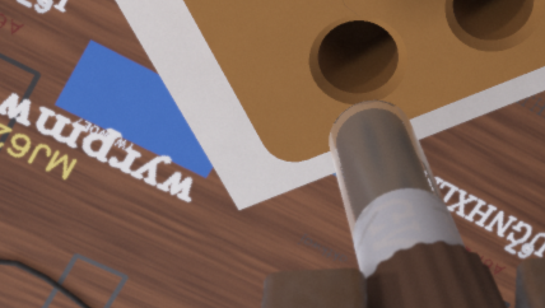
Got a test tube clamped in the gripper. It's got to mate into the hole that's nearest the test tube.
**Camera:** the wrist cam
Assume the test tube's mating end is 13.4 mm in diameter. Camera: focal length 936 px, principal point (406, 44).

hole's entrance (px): (358, 61)
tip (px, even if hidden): (370, 135)
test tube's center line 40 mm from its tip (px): (424, 295)
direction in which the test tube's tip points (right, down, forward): [-0.20, -0.40, 0.90]
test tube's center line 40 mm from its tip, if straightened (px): (381, 299)
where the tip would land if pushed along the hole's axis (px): (366, 83)
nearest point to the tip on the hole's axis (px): (361, 110)
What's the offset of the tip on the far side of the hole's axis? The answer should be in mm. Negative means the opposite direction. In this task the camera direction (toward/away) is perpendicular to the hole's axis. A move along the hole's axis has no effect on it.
4.4
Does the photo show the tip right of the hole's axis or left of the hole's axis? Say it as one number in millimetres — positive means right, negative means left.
1.2
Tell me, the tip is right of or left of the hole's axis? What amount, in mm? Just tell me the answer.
right, 1.2 mm
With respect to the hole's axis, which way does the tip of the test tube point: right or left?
left
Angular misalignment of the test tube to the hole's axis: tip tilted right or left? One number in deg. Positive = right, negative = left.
-8
